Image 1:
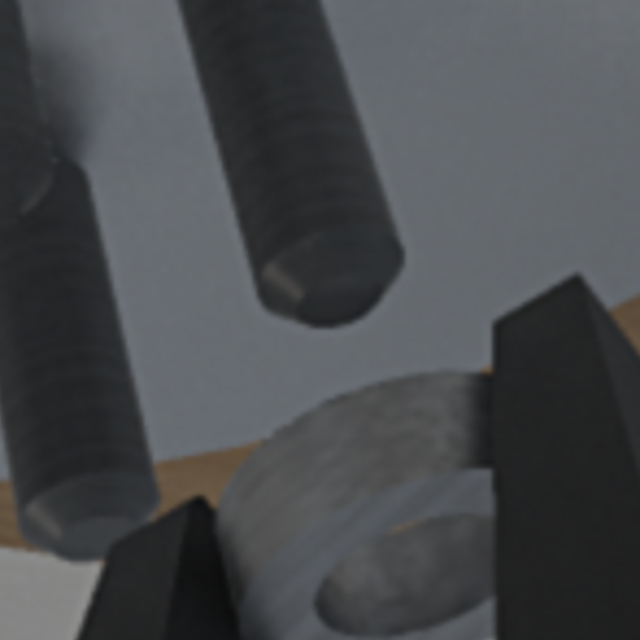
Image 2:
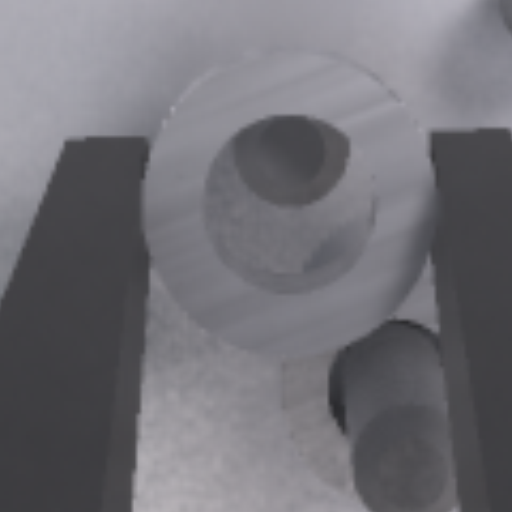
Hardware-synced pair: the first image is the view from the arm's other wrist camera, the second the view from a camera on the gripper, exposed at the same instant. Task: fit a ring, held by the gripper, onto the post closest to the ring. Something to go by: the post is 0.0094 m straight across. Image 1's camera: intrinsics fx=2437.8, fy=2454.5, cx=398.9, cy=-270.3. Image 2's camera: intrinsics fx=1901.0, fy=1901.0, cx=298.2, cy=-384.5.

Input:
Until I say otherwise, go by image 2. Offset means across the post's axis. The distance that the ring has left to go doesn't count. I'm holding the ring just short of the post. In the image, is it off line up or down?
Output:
down

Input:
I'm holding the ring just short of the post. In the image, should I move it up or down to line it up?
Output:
up
